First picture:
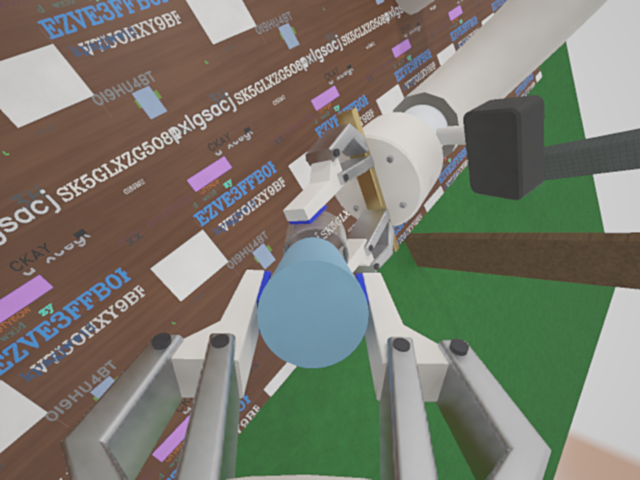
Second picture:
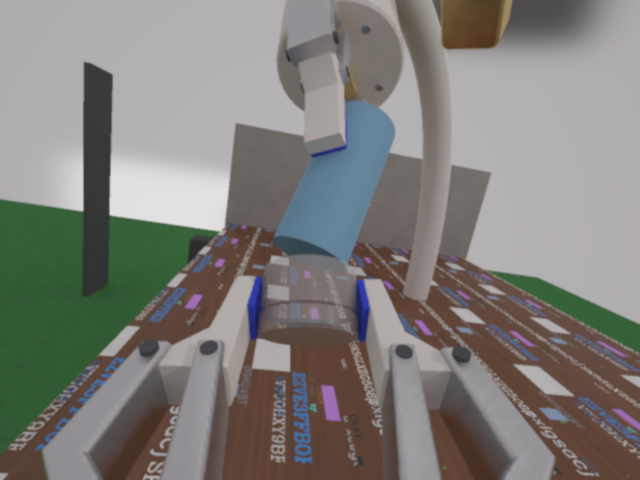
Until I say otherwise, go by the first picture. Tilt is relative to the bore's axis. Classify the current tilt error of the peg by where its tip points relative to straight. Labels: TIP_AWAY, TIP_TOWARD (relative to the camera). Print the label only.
TIP_AWAY

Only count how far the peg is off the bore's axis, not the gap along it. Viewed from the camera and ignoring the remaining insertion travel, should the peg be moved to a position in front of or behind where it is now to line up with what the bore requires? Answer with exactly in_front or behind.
in_front

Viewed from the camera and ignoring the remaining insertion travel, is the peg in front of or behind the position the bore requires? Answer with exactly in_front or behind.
behind

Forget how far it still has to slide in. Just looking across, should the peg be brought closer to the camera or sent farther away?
closer

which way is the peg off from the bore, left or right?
left

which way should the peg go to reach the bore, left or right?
right

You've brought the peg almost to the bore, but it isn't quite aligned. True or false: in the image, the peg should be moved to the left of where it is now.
False
